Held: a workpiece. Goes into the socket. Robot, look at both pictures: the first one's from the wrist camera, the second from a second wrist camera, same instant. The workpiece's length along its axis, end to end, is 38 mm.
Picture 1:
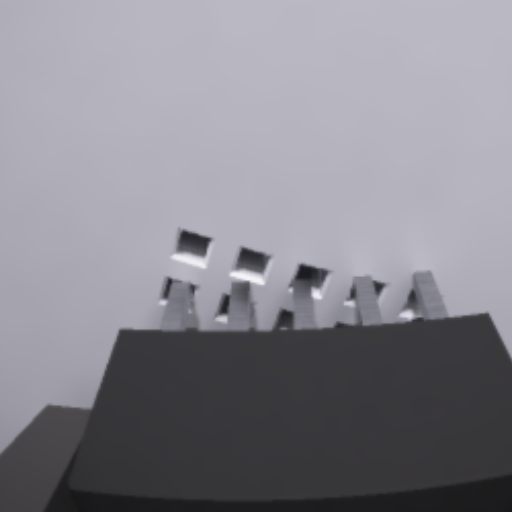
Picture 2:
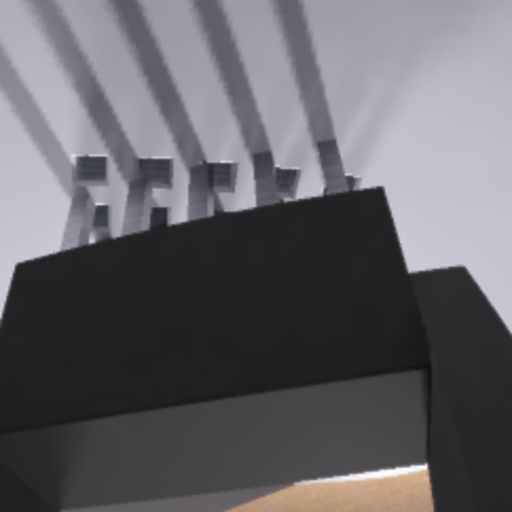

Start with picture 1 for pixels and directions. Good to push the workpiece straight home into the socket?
No. Turn the workpiece 20° clockwise, as seen from its rear end. Shift the workpiece 1.0 mm toward the viewer. Then push it straight in.
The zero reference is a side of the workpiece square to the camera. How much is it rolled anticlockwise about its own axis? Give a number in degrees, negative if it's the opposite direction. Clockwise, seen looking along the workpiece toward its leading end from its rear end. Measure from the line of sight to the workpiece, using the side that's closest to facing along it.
0
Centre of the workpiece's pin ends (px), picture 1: (303,310)
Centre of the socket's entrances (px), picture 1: (301,303)
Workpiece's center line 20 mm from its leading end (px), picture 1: (310,414)
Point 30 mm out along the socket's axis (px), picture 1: (311,476)
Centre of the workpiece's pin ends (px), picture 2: (209,196)
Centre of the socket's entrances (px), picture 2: (214,201)
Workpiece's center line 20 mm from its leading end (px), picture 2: (209,308)
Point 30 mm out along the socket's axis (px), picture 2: (214,387)
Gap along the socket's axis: 0.2 mm
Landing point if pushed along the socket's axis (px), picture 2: (209,195)
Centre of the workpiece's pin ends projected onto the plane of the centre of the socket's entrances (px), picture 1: (303,309)
